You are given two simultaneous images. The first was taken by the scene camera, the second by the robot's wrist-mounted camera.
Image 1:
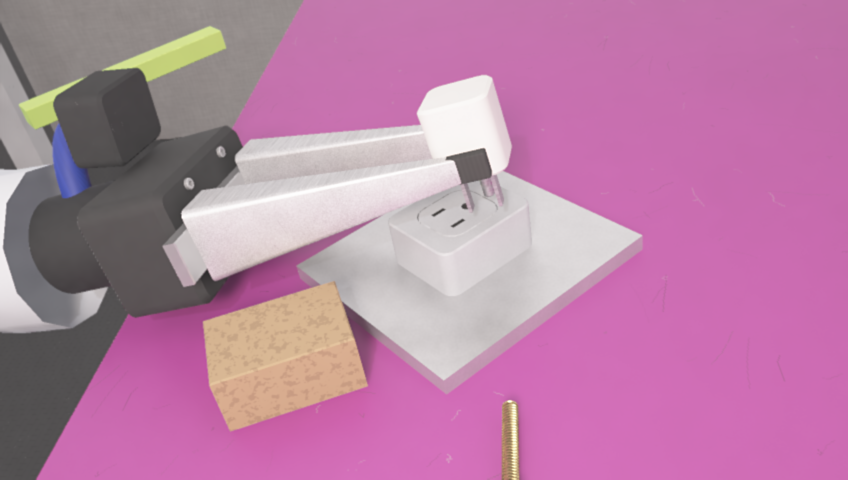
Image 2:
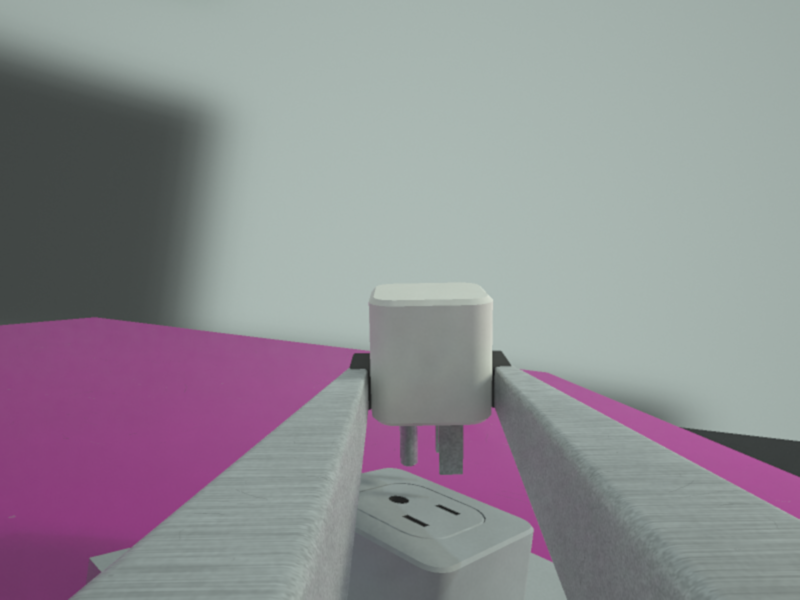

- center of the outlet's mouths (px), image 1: (457, 212)
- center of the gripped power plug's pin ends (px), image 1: (488, 201)
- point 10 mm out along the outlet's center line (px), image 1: (453, 192)
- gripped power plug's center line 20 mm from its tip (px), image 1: (474, 157)
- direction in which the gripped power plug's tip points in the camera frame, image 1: [0.31, 0.85, 0.42]
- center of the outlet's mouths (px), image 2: (416, 507)
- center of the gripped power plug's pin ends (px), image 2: (430, 462)
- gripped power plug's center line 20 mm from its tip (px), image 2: (429, 394)
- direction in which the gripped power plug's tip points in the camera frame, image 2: [0.02, 0.98, 0.18]
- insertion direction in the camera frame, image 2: [-0.13, 0.99, 0.00]
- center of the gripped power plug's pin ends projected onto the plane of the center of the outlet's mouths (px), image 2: (426, 489)
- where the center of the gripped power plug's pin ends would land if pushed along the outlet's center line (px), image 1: (490, 215)

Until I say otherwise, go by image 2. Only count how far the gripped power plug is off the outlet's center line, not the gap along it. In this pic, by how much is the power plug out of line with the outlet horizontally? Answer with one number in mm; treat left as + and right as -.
-2.1 mm

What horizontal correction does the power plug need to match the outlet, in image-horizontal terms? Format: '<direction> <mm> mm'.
left 2.1 mm

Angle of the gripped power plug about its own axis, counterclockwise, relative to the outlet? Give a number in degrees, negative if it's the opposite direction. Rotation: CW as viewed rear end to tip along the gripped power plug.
+43

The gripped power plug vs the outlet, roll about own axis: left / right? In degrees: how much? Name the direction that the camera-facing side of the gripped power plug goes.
43° right

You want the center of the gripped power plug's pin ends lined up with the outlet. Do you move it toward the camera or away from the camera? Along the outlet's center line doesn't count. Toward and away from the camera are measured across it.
toward

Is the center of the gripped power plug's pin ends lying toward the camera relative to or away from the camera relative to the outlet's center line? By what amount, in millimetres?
14.8 mm away

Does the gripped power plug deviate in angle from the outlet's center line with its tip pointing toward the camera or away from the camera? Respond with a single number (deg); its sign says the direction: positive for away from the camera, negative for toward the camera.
+11

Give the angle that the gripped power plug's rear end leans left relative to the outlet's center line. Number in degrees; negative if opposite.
+7

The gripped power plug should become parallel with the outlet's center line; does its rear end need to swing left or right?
right
